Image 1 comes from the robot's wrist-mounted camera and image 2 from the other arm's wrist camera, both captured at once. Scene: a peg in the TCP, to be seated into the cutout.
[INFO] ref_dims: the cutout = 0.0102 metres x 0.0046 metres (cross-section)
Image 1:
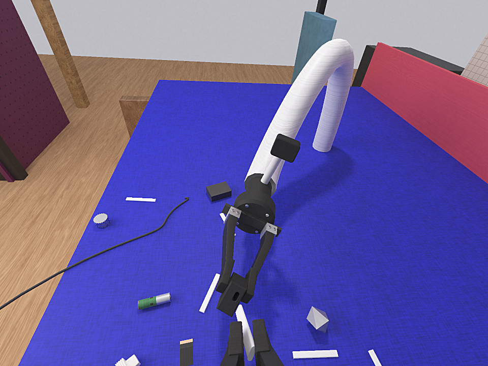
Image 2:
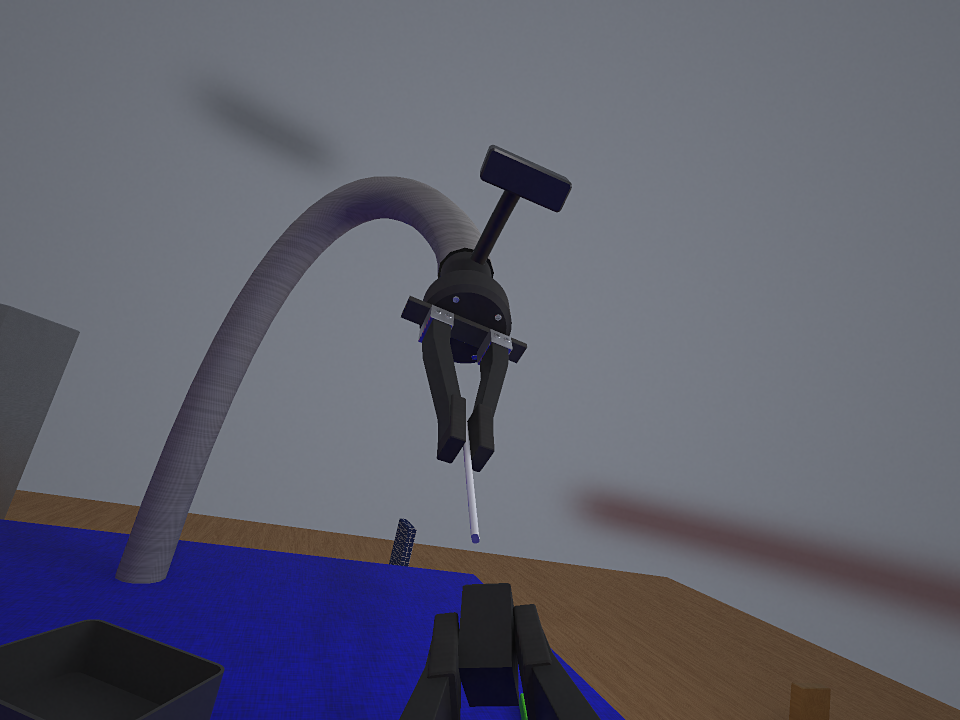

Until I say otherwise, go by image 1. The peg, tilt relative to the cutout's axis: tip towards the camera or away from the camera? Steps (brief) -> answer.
Tip at [238, 309]
50 mm back along its center line: [247, 337]
If it were straight, that would be at [234, 343]
The difference has a component of 6.6 px towards the camera
At about 1.46 px/mm, that's 6.6 / 1.46 = 4.5 mm
Its back end leans asin(4.5 / 50) = 5° that way, so its tip points away from the camera
=> away
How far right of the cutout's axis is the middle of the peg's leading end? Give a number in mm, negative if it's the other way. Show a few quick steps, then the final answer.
Tip at [238, 309], cutout at [235, 296]
Gap along the axis ≈ 26.0 mm
Pushed straight in, it lands at [240, 297]
Its miss has a component of 4.5 px right
Scale that way ≈ 0.96 px/mm
Offset = 4.5 / 0.96 = 4.7 mm
=> 4.7
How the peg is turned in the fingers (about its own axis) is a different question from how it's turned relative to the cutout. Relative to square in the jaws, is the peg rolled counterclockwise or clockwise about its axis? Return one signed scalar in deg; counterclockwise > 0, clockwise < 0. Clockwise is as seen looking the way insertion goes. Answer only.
-32
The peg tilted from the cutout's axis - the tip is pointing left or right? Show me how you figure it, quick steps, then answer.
Tip at [238, 309]
50 mm back along its center line: [247, 337]
If it were straight, that would be at [234, 343]
The difference has a component of 11.6 px right
At about 1.4 px/mm, that's 11.6 / 1.4 = 8.3 mm
Its back end leans asin(8.3 / 50) = 10° that way, so its tip points left
=> left
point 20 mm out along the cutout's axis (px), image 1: [234, 305]
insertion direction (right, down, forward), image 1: [0.02, 0.06, 1.00]
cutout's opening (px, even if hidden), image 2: [483, 598]
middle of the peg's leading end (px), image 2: [475, 538]
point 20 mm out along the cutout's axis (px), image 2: [484, 553]
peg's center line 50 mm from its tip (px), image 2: [466, 448]
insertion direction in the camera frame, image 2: [-0.03, 0.56, -0.83]
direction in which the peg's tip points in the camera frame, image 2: [0.11, 0.66, -0.74]
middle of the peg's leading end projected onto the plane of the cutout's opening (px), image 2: [472, 596]
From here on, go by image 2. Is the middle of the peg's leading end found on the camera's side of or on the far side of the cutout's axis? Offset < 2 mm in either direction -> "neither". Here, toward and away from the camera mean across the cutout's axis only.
neither
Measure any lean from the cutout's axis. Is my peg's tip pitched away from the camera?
Yes.
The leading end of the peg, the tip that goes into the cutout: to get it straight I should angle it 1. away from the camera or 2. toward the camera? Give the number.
2
